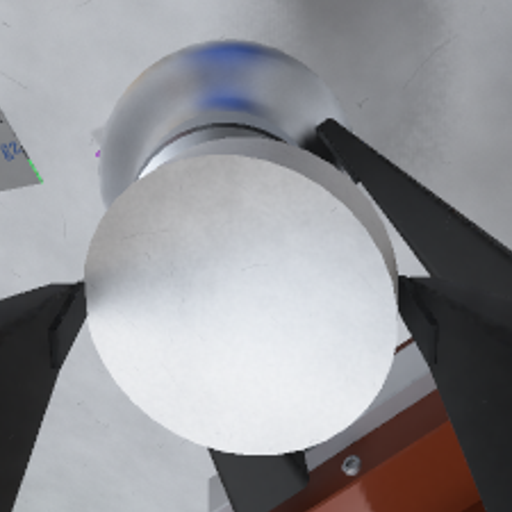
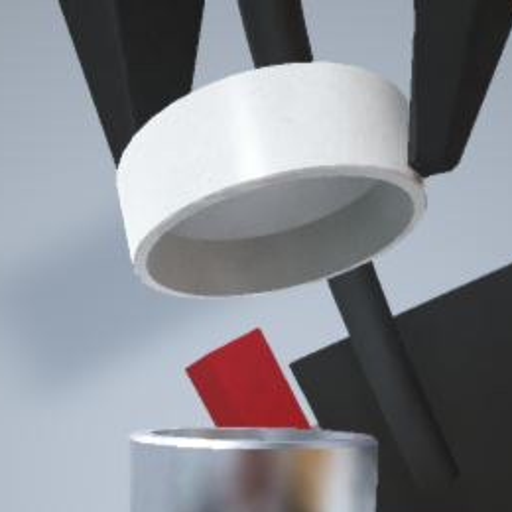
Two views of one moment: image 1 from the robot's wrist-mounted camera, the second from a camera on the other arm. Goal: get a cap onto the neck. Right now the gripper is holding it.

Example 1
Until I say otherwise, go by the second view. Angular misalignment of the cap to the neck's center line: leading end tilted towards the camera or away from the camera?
Towards

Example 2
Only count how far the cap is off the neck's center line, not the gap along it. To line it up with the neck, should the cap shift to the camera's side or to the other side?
the other side

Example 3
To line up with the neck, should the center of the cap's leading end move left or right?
Left

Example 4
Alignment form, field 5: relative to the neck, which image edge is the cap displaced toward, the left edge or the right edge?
Right edge

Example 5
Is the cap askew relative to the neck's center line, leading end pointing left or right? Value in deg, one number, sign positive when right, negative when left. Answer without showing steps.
12
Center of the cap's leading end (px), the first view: (250, 277)
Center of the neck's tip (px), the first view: (225, 223)
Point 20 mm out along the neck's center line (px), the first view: (224, 258)
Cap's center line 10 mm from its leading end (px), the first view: (234, 304)
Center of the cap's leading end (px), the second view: (279, 248)
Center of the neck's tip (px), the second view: (253, 433)
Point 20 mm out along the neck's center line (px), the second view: (255, 310)
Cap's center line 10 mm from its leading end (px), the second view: (266, 185)
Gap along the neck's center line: 29.1 mm
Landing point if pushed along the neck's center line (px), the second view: (274, 434)
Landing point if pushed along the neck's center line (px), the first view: (246, 223)
